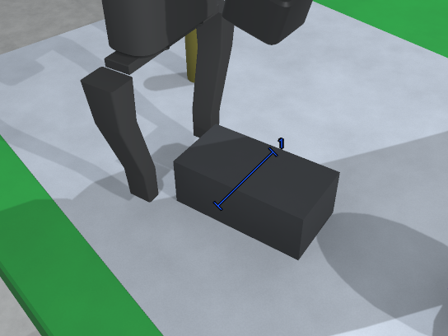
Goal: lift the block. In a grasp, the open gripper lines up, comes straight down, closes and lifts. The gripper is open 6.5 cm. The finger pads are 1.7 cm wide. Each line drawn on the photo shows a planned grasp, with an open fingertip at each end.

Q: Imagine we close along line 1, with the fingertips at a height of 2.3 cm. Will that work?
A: Yes.
